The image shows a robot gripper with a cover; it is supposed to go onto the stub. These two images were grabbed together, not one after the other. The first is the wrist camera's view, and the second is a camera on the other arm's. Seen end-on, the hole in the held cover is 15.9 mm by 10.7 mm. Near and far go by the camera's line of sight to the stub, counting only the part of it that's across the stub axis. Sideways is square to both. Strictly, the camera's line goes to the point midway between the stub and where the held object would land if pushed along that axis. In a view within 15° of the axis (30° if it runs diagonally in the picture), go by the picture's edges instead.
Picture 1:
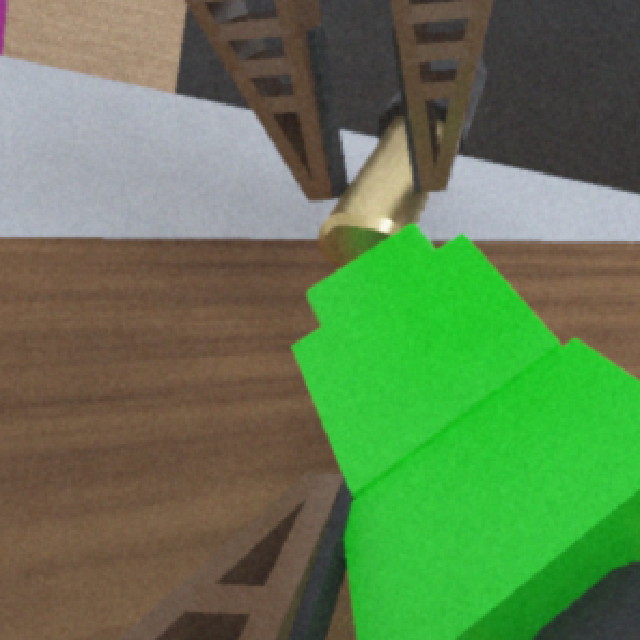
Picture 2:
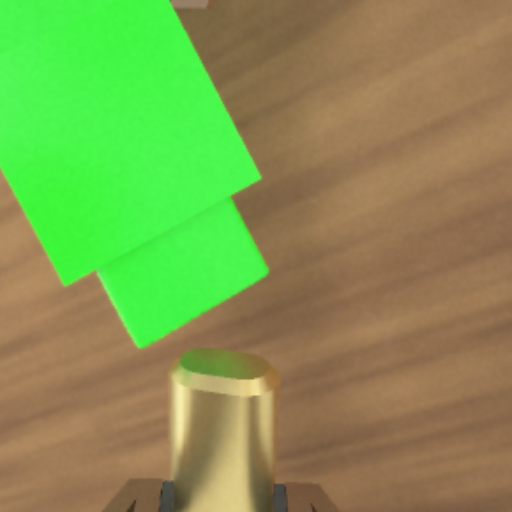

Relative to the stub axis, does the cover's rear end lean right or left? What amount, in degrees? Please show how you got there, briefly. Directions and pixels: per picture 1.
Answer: Leading end at [380, 287]
50 mm back along its center line: [520, 511]
If it were straight, that would be at [284, 510]
The difference has a component of 221.6 px right
At about 9.01 px/mm, that's 221.6 / 9.01 = 24.6 mm
Its rear end leans asin(24.6 / 50) = 29° that way, so its leading end points left
=> 29 degrees right
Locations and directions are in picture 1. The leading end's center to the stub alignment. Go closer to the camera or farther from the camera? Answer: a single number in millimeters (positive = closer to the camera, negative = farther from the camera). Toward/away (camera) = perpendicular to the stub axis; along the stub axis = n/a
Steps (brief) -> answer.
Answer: Picture 1: leading end at [380, 287], stub at [360, 246]
Picture 2: leading end at [196, 304], stub at [224, 363]
Let g be the gap along the axis, d the offset away from picture 1's camera, and s the offset to the right in picture 1
s ≈ 5.9 mm
In picture 1 it looks 4.4 mm out along the axis: 0.47 g + 0.88 d - 0.04 s = 4.4
In picture 2 it looks 8.1 mm out along the axis: 0.87 g + 0.42 d + 0.26 s = 8.1
Solving: g = 6.7 mm, d = 1.7 mm
=> 1.7
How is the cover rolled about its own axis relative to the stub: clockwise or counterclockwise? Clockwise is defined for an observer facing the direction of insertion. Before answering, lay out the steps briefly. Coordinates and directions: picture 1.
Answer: Across its leading end, its midline runs from [325, 323] to [432, 252]
Matched to the stub, that would run from [318, 296] to [437, 279]
So it's rolled about 31° counterclockwise
=> counterclockwise
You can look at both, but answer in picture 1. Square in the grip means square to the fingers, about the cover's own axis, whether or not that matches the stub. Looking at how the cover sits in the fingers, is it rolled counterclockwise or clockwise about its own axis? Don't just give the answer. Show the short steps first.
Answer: Across its leading end, its midline runs from [325, 323] to [432, 252]
Square in the fingers, that would run from [318, 303] to [437, 271]
So it's rolled about 23° counterclockwise
=> counterclockwise
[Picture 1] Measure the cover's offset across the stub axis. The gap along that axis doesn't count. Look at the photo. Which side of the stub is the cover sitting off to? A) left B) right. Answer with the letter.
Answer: B
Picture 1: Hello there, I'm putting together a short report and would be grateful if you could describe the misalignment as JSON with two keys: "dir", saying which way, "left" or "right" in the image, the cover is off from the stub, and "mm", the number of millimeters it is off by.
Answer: {"dir": "right", "mm": 5.9}
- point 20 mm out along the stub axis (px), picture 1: [329, 304]
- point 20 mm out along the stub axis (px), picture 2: [227, 226]
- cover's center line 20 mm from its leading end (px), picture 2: [131, 180]
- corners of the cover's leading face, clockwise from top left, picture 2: [128, 332], [242, 265], [272, 272], [140, 350]
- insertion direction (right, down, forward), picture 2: [-0.01, 0.97, 0.24]
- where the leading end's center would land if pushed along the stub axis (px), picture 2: [196, 346]
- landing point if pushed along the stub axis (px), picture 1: [388, 268]
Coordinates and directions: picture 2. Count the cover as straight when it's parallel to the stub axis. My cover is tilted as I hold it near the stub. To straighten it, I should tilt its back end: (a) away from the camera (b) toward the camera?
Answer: b
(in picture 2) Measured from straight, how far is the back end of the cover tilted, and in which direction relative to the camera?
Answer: 11°, away from the camera
